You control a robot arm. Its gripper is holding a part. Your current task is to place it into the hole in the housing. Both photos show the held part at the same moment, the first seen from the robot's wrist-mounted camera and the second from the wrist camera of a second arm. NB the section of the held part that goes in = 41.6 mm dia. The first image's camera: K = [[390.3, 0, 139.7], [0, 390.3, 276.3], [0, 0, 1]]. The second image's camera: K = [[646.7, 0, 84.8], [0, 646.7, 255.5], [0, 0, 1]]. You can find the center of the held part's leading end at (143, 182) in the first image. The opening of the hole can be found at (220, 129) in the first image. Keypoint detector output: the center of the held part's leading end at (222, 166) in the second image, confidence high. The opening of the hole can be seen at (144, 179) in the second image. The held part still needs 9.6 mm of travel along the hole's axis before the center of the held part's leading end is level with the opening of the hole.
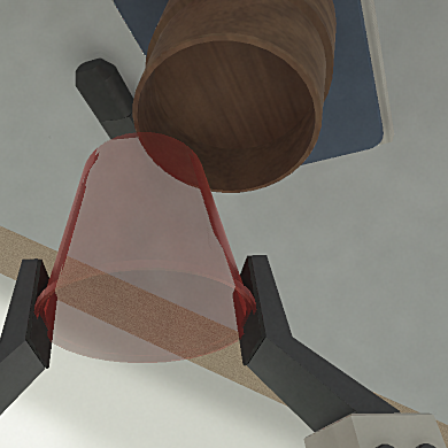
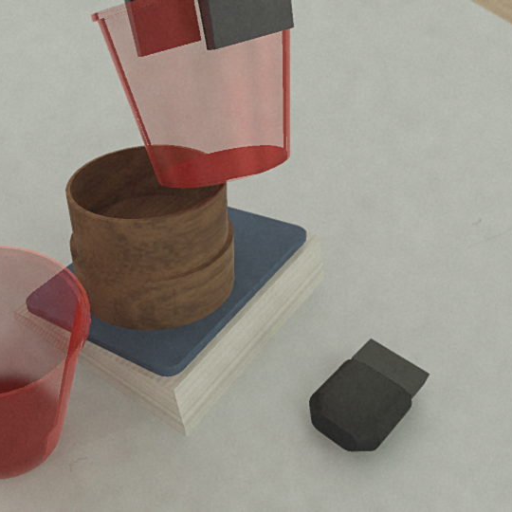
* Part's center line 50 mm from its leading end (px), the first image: (145, 312)
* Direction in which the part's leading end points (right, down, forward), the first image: [-0.01, -0.85, 0.52]
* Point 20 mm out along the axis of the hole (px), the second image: (139, 126)
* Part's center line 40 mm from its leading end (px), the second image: (198, 37)
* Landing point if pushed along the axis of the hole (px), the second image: (223, 192)
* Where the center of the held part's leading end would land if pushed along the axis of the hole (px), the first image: (150, 163)
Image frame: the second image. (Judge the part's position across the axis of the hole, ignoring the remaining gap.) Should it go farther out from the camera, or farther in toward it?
Farther out from the camera, 13.9 mm.
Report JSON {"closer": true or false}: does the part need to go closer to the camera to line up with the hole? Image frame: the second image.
{"closer": false}
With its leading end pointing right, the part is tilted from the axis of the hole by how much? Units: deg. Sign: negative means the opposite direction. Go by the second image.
8
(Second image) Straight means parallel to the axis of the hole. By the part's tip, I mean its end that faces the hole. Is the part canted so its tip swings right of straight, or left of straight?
Right
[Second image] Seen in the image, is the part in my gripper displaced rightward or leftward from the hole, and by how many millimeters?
Rightward, 25.9 mm
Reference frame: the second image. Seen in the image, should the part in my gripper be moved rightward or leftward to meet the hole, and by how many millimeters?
Leftward, 25.9 mm
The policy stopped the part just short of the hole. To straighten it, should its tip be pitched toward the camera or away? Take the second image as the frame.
Its tip should be pitched away from the camera.
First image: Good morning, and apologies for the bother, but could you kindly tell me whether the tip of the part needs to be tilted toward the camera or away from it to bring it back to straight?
Toward
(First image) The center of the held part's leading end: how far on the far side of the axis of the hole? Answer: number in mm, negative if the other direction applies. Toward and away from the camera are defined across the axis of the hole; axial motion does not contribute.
22.7
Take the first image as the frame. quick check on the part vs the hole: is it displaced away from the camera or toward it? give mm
away from the camera, 22.7 mm
